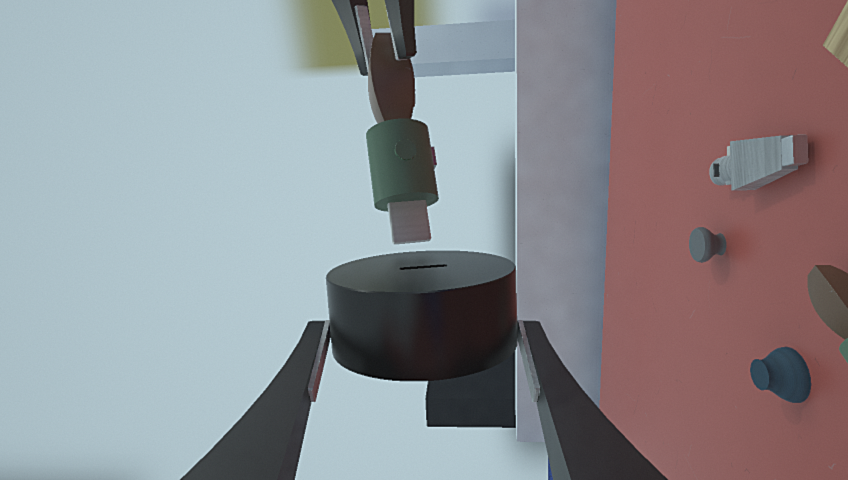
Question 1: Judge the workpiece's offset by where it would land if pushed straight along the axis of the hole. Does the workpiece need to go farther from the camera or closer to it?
Closer to the camera, by 27.7 mm.
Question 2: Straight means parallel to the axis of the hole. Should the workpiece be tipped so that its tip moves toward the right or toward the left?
Its tip should move toward the left.
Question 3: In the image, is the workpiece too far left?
Yes
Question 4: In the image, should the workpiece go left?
No
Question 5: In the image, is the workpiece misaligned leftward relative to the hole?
Yes
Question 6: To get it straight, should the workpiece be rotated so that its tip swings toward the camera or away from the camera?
Away from the camera
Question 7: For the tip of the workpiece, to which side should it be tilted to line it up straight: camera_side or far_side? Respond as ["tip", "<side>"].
["tip", "far_side"]
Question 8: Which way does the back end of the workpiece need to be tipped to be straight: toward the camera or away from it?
The back end needs to be tipped toward the camera.
